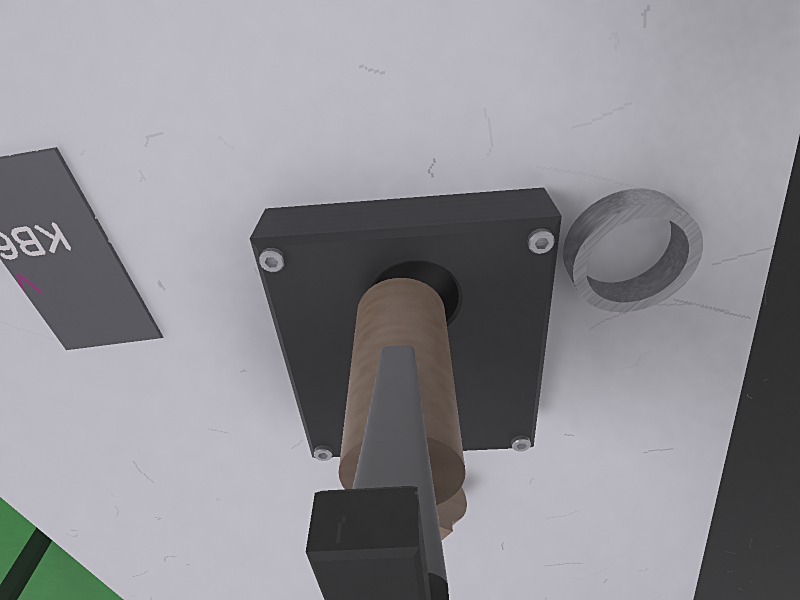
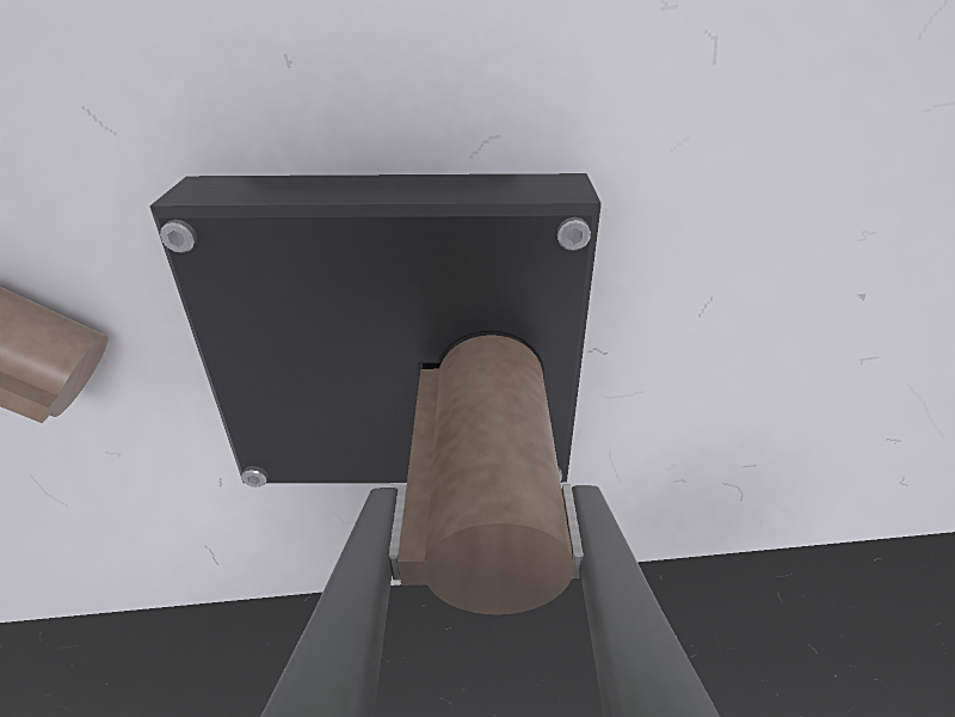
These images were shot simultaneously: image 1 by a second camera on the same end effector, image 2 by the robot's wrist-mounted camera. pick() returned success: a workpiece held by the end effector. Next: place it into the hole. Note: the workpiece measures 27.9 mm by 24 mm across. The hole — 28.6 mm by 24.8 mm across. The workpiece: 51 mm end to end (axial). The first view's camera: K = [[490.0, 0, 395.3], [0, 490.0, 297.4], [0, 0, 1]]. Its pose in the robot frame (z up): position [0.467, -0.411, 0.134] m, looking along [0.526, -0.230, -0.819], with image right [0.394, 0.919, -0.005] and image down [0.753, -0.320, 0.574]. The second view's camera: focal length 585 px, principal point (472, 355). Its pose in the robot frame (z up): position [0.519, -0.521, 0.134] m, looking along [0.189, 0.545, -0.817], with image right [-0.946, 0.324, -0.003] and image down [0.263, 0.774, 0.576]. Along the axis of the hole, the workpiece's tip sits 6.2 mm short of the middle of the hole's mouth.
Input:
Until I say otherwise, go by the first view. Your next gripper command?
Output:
Move the workpiece 4.1 mm right. Then push it straight in.
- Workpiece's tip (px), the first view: (401, 314)
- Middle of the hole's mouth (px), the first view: (415, 300)
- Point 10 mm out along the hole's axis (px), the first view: (416, 322)
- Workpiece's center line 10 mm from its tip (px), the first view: (401, 338)
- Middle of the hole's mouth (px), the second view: (489, 376)
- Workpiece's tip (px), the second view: (490, 378)
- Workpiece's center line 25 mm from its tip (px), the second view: (493, 456)
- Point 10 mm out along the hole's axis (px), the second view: (490, 403)
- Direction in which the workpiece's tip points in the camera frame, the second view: [0.00, -0.58, 0.82]
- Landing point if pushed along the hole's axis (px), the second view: (489, 363)
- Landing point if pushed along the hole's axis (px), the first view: (400, 301)

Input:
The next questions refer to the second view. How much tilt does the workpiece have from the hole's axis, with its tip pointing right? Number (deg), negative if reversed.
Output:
0
